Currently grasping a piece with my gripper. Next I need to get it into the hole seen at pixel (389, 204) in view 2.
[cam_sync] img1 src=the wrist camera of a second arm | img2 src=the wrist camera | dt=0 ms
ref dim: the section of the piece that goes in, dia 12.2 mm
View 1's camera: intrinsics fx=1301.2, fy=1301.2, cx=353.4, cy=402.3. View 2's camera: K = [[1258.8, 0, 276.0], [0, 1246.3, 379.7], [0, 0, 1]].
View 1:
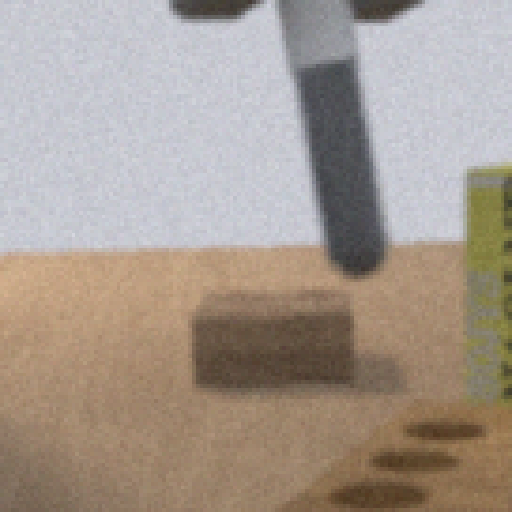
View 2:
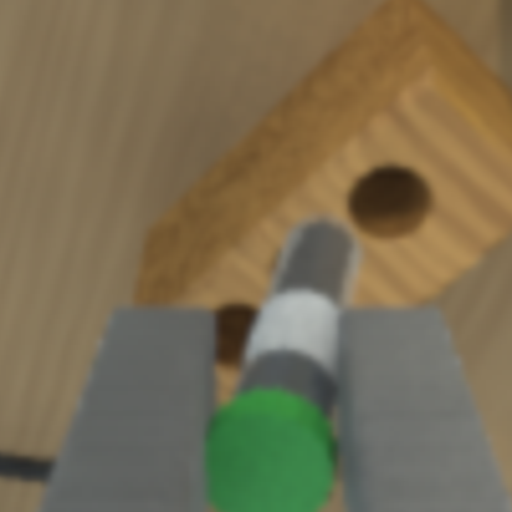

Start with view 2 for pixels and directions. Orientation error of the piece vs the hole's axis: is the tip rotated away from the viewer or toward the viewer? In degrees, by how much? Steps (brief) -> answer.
Tip at (325, 240)
50 mm back along its center line: (290, 374)
If it were straight, that would be at (337, 416)
The difference has a component of 44.3 px toward the viewer
At about 6.45 px/mm, that's 44.3 / 6.45 = 6.9 mm
Its tail end leans asin(6.9 / 50) = 8° that way, so its tip points away from the viewer
Answer: Away, 8°

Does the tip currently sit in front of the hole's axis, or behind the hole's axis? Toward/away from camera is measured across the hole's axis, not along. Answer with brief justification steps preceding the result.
View 2: tip at (325, 240), hole at (389, 204)
View 1: tip at (362, 279), hole at (445, 429)
Let g be the gap along the axis, d the offset away from view 2's camera, and s the offset to the right in view 2
s ≈ -11.7 mm
In view 2 it looks 3.7 mm out along the axis: 0.44 g + 0.9 d + 0.05 s = 3.7
In view 1 it looks 26.1 mm out along the axis: 0.97 g - 0.19 d + 0.15 s = 26.1
Solving: g = 27.1 mm, d = -8.5 mm
Answer: In front

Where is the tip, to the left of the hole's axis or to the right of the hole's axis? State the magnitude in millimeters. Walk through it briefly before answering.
Tip at (325, 240), hole at (389, 204)
Gap along the axis ≈ 27.1 mm
Pushed straight in, it lands at (320, 171)
Its miss has a component of 64.9 px to the left
Scale that way ≈ 5.55 px/mm
Offset = 64.9 / 5.55 = 11.7 mm
Answer: Left, 11.7 mm

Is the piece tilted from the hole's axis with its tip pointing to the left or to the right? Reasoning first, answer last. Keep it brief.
Tip at (325, 240)
50 mm back along its center line: (290, 374)
If it were straight, that would be at (337, 416)
The difference has a component of 40.7 px to the left
At about 7.85 px/mm, that's 40.7 / 7.85 = 5.2 mm
Its tail end leans asin(5.2 / 50) = 6° that way, so its tip points to the right
Answer: Right
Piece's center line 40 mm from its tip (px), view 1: (321, 46)
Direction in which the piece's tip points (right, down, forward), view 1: [0.18, 0.97, 0.17]
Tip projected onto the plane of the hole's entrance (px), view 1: (364, 430)

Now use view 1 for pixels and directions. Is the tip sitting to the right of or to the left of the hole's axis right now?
Left

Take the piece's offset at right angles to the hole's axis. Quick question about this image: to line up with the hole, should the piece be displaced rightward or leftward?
It should be displaced rightward.
